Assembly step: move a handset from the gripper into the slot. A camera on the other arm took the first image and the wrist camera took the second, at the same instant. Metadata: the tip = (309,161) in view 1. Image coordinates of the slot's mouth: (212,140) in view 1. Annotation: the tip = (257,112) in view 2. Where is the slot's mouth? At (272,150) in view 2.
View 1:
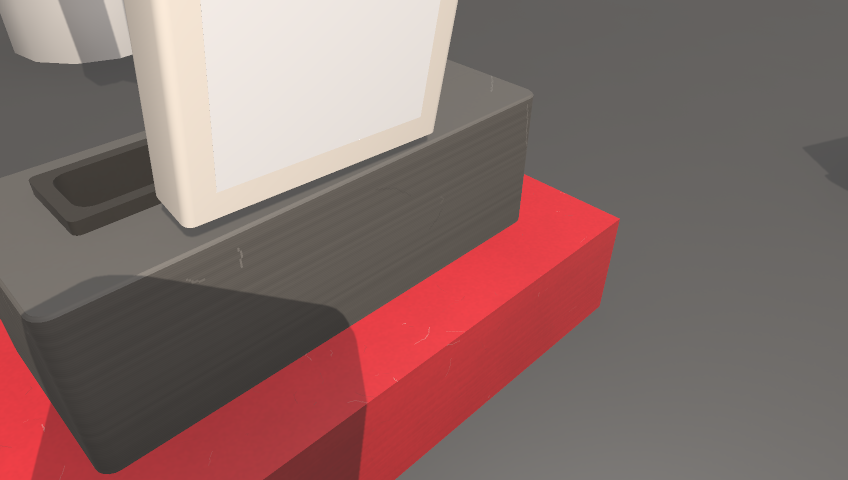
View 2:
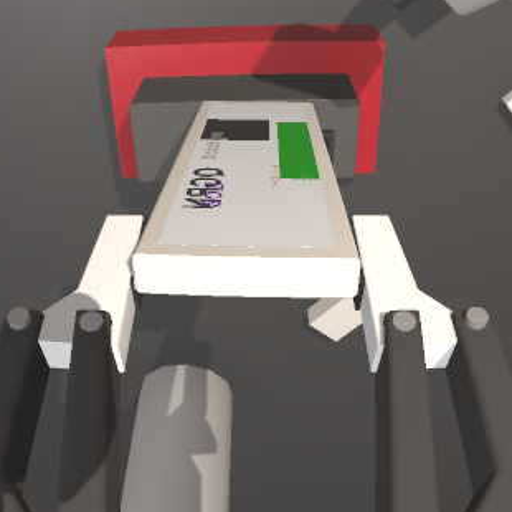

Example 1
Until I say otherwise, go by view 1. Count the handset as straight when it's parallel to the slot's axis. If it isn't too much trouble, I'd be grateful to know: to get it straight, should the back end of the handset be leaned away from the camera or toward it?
Away
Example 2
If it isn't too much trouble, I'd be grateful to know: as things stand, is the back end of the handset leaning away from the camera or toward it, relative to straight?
Toward
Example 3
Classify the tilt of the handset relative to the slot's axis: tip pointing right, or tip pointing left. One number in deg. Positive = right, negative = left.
-6
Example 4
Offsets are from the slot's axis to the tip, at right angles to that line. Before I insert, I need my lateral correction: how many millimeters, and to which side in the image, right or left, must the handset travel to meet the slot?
14.7 mm, left
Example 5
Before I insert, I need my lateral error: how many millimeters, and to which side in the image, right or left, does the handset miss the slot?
14.7 mm, right
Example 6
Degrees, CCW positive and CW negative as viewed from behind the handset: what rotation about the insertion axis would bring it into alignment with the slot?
2°
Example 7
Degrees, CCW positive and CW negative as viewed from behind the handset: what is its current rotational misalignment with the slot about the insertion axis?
-2°
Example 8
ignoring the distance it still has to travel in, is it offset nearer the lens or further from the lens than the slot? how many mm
nearer the lens, 13.4 mm
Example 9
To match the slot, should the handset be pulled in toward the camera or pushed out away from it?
Pushed out
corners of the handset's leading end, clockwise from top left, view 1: (159,196), (400,110), (431,133), (188,229)
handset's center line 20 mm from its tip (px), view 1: (314,41)
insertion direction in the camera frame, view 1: [-0.01, 0.81, 0.59]
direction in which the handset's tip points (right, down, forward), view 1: [-0.15, 0.72, 0.67]
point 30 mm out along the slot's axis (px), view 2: (274,187)
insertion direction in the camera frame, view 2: [0.01, -0.50, 0.87]
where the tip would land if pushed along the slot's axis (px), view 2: (257,110)
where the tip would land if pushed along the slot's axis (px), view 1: (310,169)
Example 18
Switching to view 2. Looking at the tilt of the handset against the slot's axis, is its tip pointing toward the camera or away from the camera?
away
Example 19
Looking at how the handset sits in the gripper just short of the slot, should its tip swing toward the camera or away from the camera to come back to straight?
Its tip should swing 10° toward the camera.
